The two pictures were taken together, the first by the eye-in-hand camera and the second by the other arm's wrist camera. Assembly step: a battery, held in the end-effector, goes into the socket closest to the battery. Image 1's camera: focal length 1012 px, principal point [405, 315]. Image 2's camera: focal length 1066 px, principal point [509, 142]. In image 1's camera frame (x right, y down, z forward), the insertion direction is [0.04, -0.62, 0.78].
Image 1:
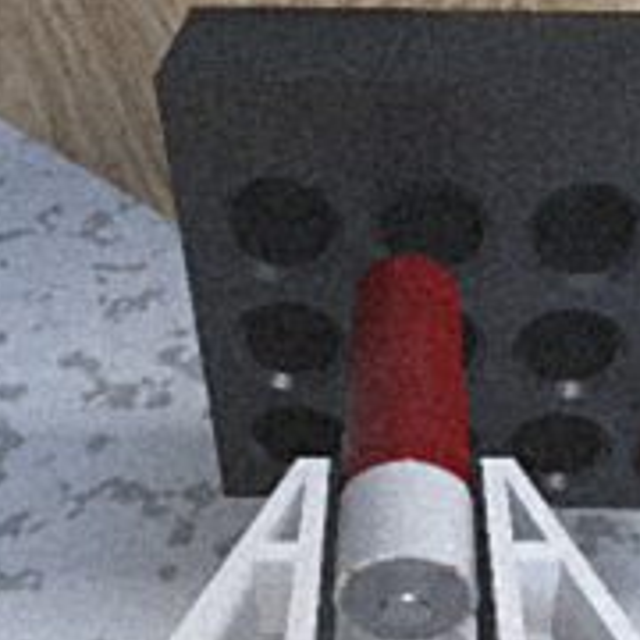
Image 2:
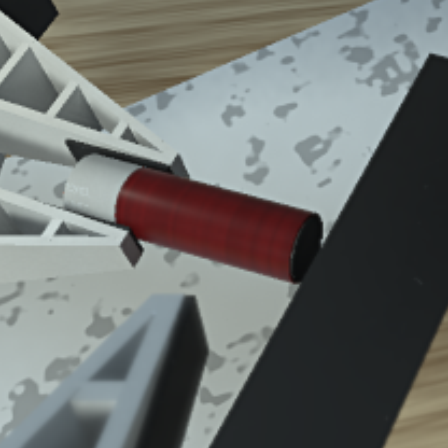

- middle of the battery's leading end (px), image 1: [405, 295]
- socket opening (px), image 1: [431, 234]
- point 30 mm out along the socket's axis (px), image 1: [426, 371]
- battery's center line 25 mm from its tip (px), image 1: [405, 423]
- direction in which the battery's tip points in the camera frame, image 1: [0.00, -0.61, 0.79]
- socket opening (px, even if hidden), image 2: [365, 281]
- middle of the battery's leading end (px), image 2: [307, 248]
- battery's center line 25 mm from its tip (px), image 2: [193, 217]
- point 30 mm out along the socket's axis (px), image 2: [227, 238]
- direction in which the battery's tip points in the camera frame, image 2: [0.95, 0.23, -0.23]
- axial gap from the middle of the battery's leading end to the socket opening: 14.0 mm
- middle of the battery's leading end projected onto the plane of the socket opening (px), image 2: [373, 269]
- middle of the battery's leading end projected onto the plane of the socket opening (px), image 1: [409, 237]
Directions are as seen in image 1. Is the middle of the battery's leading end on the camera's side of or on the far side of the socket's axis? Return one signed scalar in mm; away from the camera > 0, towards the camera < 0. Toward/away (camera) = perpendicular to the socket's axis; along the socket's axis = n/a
0.6
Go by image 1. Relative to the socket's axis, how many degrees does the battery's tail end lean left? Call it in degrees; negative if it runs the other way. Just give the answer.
-2
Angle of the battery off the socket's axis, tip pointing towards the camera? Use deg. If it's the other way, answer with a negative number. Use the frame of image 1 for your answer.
-1
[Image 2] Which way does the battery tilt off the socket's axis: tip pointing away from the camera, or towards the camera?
away
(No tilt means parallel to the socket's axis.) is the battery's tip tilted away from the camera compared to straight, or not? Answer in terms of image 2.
yes
